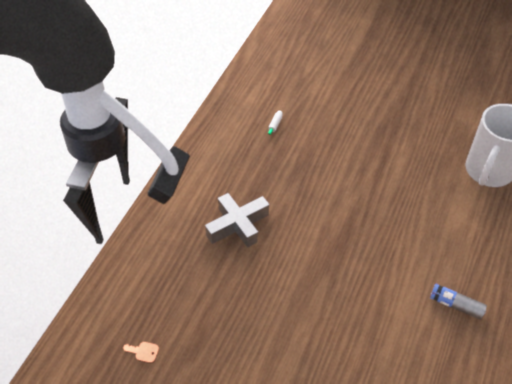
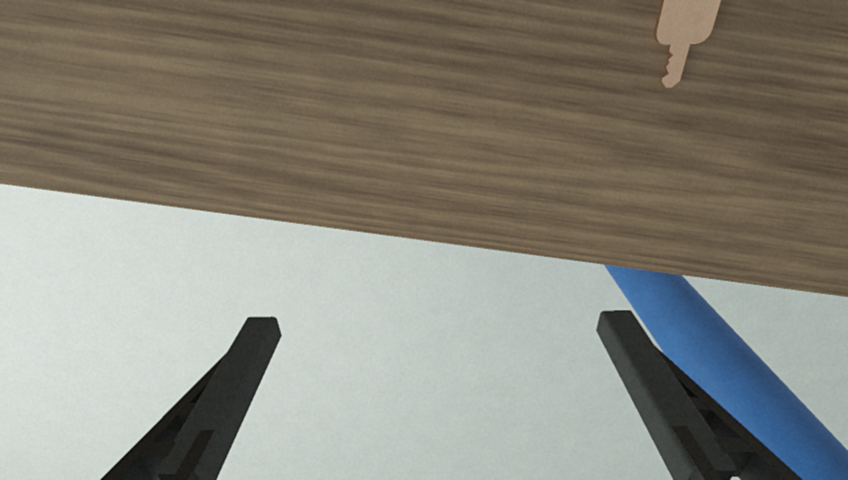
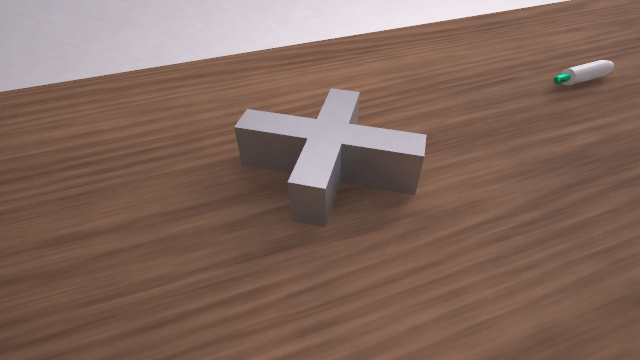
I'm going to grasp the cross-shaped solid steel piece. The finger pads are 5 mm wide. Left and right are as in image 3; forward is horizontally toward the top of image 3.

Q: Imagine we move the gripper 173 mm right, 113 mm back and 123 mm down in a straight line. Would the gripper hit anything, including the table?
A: Yes.
